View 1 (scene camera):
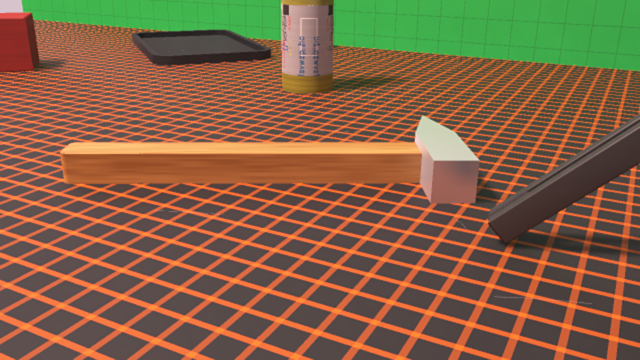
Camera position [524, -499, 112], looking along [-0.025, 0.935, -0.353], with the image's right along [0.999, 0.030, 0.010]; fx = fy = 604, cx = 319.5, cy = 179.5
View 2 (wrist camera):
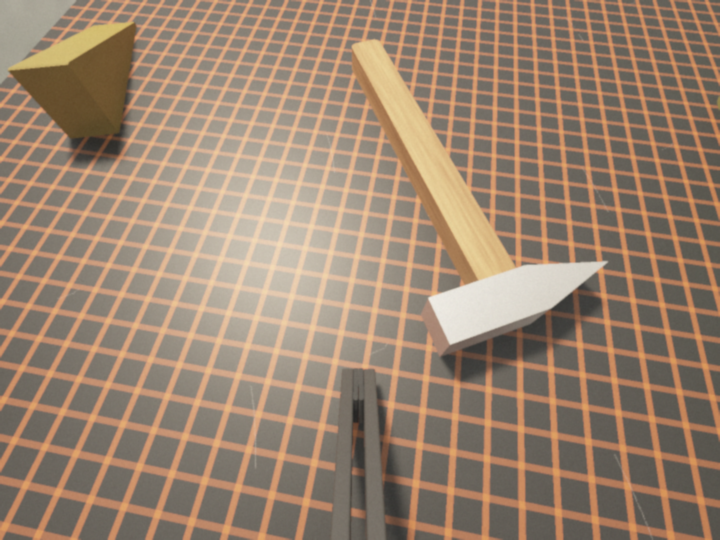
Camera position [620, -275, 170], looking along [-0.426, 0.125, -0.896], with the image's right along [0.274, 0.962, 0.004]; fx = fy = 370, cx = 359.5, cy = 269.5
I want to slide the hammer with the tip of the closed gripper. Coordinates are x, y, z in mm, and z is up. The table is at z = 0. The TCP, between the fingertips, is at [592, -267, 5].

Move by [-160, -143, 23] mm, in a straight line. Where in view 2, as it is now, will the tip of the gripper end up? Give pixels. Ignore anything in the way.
[6, 140]

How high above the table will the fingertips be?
28 mm

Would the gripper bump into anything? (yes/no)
no
